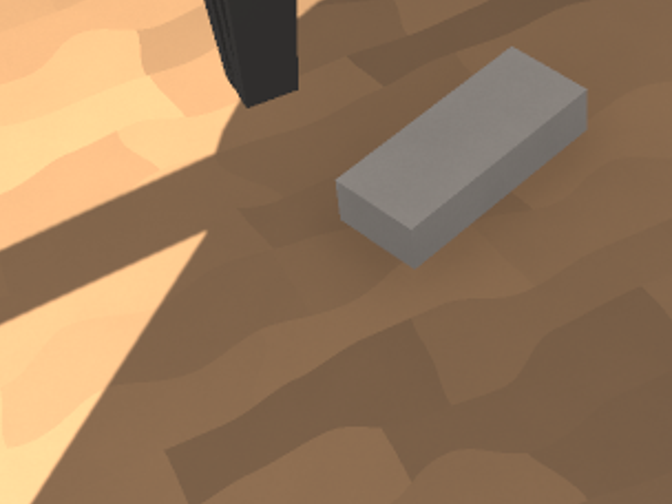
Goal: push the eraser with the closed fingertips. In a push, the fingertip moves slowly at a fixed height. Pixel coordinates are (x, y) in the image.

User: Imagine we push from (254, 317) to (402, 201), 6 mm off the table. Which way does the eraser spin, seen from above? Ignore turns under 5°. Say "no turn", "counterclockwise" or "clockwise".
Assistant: no turn
